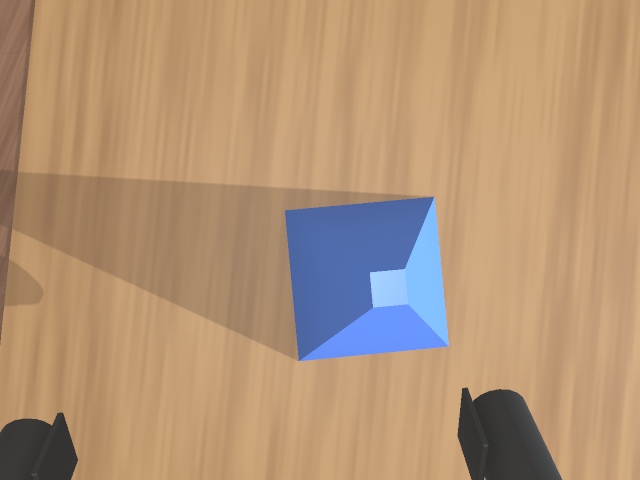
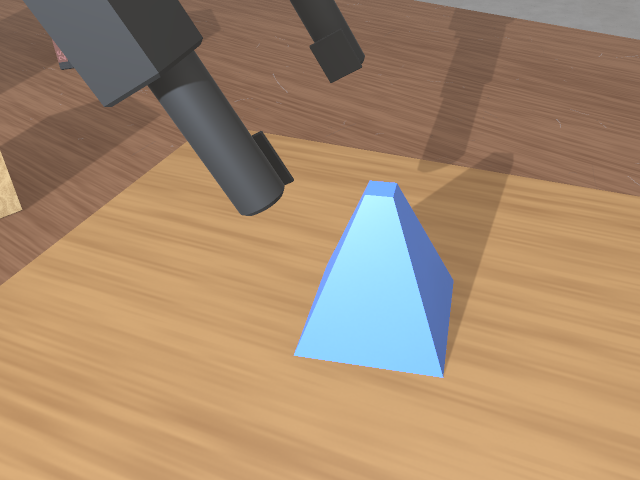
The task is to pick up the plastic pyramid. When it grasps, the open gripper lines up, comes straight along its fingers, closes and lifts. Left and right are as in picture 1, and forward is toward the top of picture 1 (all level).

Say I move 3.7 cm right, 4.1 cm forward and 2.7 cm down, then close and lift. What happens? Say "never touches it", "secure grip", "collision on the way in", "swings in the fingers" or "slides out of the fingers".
secure grip

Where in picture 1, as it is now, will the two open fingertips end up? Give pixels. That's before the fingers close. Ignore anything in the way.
(256, 245) and (574, 227)

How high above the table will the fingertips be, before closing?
2.7 cm

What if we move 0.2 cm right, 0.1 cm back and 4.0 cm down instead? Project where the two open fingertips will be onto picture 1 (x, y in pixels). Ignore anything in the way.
(130, 397) and (430, 379)

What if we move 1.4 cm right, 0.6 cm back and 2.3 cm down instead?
(161, 430) and (491, 410)
